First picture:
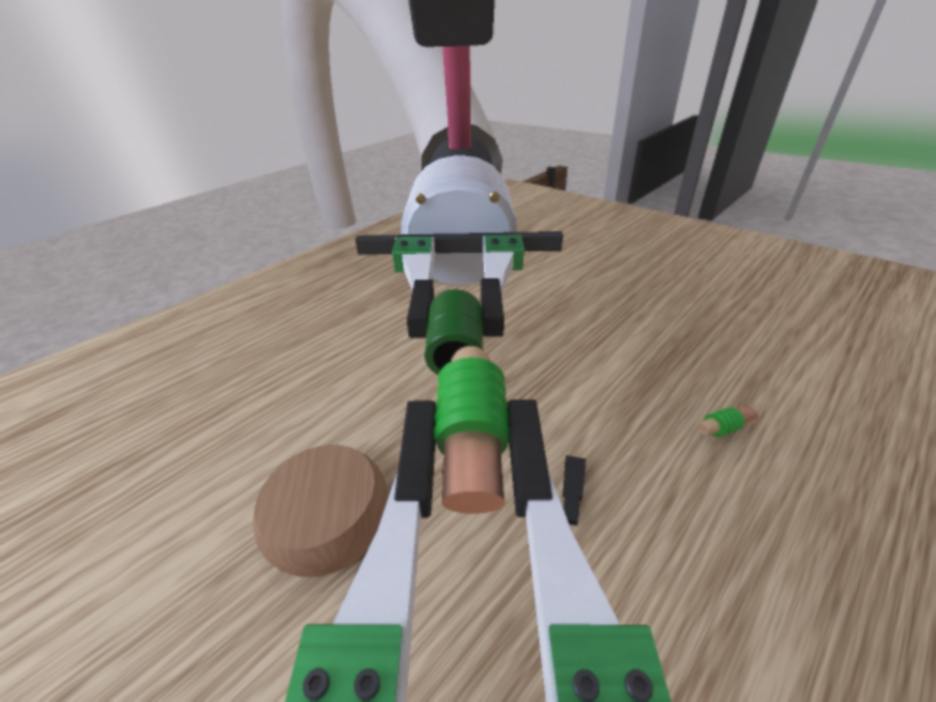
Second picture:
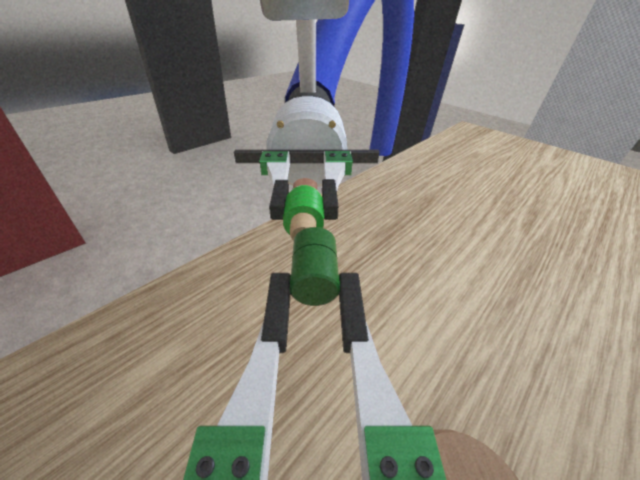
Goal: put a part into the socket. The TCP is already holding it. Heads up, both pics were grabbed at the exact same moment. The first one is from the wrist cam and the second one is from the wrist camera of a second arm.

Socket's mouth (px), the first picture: [454, 357]
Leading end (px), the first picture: [470, 358]
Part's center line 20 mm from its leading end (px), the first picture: [471, 408]
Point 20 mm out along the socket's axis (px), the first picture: [452, 403]
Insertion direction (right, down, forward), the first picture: [0.01, -0.62, 0.79]
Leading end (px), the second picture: [302, 236]
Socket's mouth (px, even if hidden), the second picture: [314, 242]
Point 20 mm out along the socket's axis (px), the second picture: [314, 215]
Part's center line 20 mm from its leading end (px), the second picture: [304, 211]
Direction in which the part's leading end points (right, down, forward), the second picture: [0.00, 0.62, -0.78]
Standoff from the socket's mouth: 2.6 mm
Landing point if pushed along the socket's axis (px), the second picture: [302, 240]
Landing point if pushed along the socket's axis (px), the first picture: [470, 353]

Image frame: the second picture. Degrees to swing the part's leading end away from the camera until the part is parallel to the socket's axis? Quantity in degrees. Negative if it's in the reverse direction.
+3.3

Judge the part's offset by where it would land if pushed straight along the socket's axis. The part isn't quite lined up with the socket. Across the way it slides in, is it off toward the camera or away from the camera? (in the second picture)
toward

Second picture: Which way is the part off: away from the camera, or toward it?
toward
